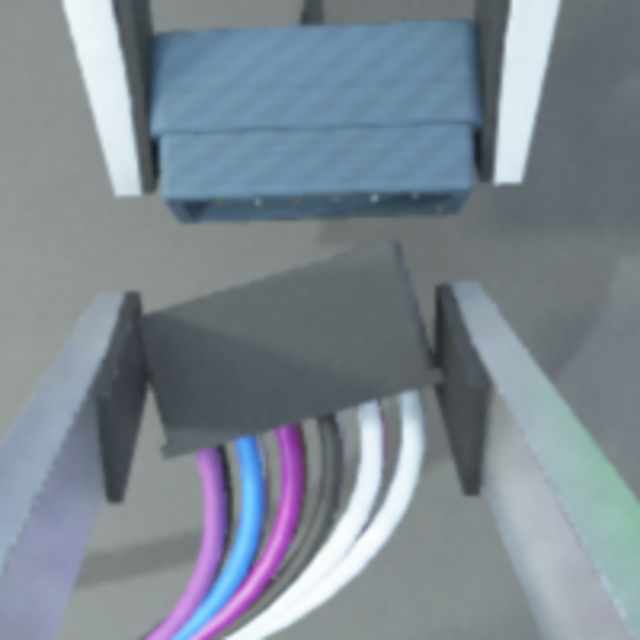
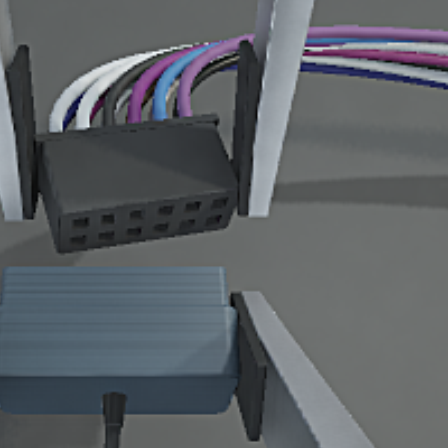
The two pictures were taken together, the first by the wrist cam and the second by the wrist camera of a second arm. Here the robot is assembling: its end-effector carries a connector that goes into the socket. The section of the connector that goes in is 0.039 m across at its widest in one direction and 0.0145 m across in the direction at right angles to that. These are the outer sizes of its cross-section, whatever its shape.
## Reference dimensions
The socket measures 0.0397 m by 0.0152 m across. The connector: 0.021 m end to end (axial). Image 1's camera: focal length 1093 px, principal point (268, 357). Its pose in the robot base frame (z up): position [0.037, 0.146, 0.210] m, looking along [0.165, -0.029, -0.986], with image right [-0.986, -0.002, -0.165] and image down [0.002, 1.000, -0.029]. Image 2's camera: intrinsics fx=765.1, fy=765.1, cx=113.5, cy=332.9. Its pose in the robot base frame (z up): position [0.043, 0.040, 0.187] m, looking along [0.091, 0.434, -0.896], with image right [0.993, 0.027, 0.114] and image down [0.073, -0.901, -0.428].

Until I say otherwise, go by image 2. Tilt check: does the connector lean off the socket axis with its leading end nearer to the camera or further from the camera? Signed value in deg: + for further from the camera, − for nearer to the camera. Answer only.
-3

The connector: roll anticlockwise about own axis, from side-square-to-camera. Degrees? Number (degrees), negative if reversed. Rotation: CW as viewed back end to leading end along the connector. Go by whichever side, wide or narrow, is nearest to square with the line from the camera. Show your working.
Across its leading end, its midline runs from (57, 235) to (235, 209)
Square to the camera, that would run from (61, 253) to (238, 190)
So it's rolled about 20° anticlockwise
Answer: +20

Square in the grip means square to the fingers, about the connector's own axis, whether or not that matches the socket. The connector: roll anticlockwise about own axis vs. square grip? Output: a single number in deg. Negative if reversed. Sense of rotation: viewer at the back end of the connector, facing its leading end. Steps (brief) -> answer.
Across its leading end, its midline runs from (57, 235) to (235, 209)
Square in the fingers, that would run from (58, 243) to (238, 200)
So it's rolled about 9° anticlockwise
Answer: +9

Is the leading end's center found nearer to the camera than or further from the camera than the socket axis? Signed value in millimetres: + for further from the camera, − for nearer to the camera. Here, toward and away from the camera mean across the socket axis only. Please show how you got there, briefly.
Image 2: leading end at (149, 222), socket at (114, 288)
Image 1: leading end at (268, 280), socket at (317, 207)
Let g be the gap along the axis, d the offset away from image 2's camera, and s the offset to the right in image 2
s ≈ 7.5 mm
In image 2 it looks 13.9 mm out along the axis: 0.89 g - 0.46 d + 0.01 s = 13.9
In image 1 it looks 10.3 mm out along the axis: 0.98 g + 0.19 d = 10.3
Solving: g = 11.9 mm, d = -7.1 mm
Answer: -7.1

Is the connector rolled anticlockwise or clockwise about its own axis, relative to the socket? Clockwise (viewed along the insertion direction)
Anticlockwise

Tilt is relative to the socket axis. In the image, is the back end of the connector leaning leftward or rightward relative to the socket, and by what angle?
Leftward, 15°

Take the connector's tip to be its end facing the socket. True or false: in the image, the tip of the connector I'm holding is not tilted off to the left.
True

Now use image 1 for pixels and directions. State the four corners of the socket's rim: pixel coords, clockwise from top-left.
(179, 201), (455, 192), (444, 212), (192, 220)

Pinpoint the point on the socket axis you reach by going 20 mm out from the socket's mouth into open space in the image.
(320, 339)

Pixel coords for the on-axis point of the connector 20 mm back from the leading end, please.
(306, 414)

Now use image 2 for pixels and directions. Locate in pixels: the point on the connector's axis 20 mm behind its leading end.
(124, 149)

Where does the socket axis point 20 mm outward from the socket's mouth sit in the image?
(114, 208)

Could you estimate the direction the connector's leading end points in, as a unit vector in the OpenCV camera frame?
[0.25, 0.86, -0.44]

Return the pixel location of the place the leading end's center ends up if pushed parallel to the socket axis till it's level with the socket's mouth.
(150, 272)

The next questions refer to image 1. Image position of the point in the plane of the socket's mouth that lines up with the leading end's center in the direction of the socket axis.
(266, 199)

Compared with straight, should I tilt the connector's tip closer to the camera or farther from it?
Farther from the camera.

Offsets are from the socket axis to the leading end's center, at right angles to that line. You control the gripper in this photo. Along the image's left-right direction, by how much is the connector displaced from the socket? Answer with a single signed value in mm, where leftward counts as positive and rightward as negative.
+7.5 mm

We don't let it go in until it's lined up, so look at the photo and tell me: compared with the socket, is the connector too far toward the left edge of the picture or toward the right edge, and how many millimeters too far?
Toward the left edge, 7.5 mm
